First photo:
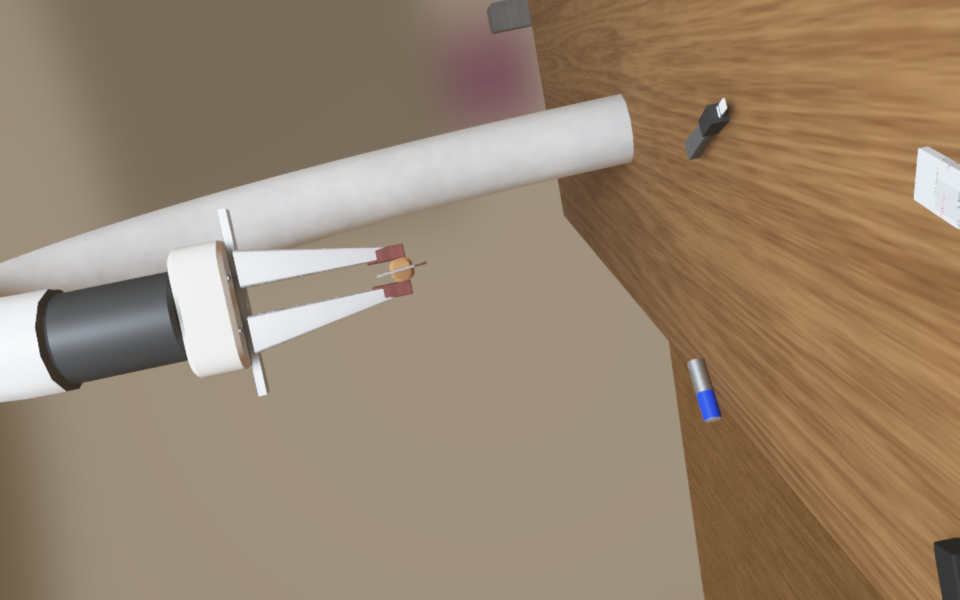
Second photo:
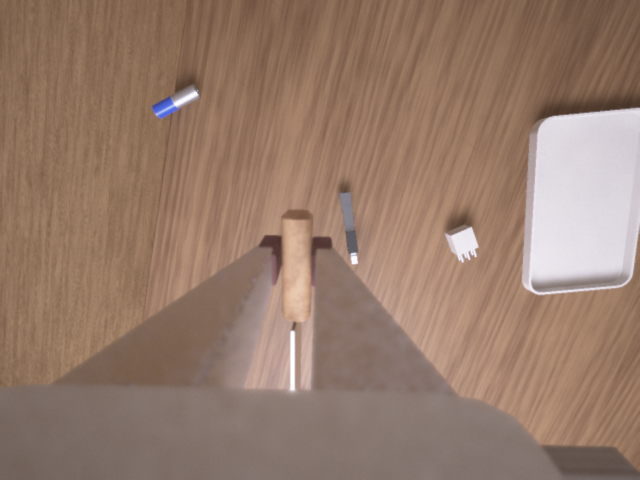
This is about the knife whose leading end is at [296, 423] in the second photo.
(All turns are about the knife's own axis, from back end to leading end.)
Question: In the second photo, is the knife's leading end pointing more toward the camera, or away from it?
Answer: away
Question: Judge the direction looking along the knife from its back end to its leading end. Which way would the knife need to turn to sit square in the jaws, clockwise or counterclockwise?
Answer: counterclockwise
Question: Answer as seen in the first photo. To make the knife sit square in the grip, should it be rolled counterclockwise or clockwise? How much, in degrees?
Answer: clockwise, 4.5 degrees
